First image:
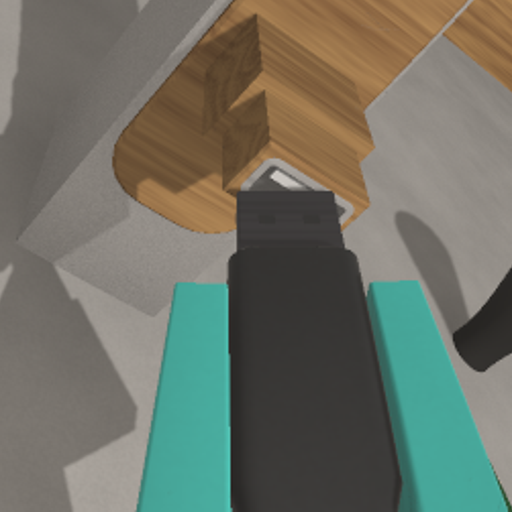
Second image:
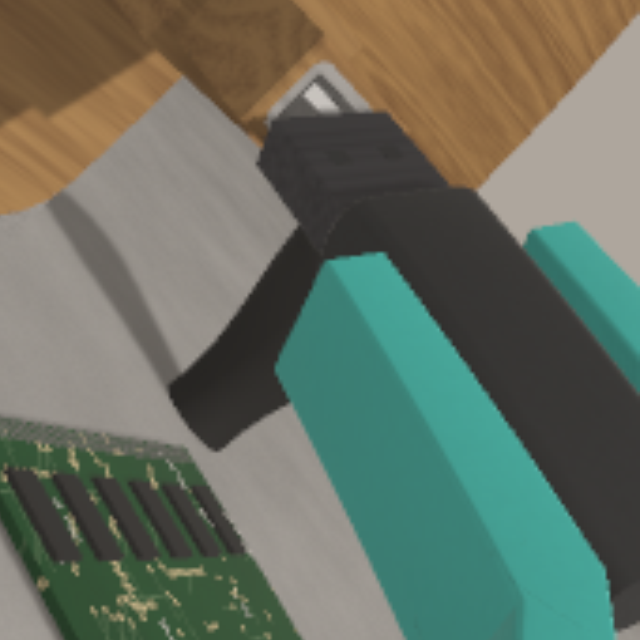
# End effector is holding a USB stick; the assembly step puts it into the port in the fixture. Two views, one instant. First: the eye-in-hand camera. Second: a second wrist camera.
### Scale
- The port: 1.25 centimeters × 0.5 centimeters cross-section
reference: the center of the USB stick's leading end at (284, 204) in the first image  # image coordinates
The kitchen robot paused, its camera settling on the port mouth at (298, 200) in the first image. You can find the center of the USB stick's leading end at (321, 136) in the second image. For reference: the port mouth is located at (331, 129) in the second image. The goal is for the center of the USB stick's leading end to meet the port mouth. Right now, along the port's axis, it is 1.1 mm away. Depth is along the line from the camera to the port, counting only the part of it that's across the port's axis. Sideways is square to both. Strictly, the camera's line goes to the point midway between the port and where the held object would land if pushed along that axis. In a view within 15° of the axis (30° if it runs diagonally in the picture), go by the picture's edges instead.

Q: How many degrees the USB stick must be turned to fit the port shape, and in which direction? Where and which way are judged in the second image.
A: 36.2° clockwise
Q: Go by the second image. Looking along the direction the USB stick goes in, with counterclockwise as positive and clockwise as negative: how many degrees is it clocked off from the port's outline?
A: 36.2°
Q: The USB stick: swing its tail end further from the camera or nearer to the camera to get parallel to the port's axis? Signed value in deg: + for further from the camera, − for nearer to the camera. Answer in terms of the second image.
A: 0.0
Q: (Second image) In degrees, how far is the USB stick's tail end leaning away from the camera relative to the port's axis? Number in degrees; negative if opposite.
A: 0.0
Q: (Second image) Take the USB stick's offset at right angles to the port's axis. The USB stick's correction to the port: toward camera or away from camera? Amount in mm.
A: Away from camera, 1.6 mm.
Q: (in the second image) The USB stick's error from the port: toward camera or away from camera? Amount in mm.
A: Toward camera, 1.6 mm.
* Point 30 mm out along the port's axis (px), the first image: (322, 388)
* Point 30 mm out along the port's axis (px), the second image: (528, 385)
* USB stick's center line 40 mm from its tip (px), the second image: (594, 508)
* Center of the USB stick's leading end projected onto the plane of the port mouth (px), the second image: (315, 128)
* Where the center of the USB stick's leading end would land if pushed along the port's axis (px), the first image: (283, 198)
